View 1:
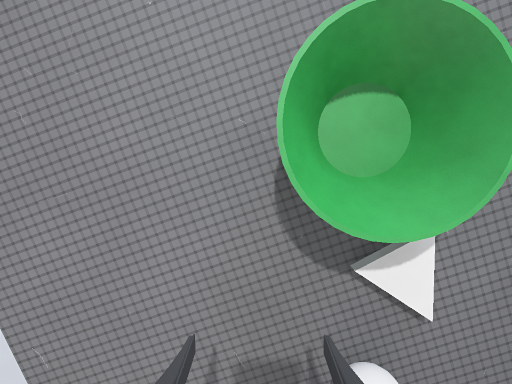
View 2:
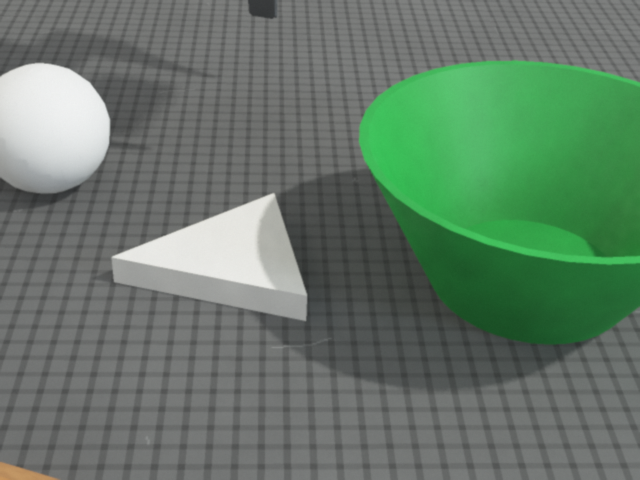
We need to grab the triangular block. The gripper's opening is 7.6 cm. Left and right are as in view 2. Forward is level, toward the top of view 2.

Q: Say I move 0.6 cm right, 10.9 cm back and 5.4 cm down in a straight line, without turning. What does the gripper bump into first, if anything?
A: Nothing
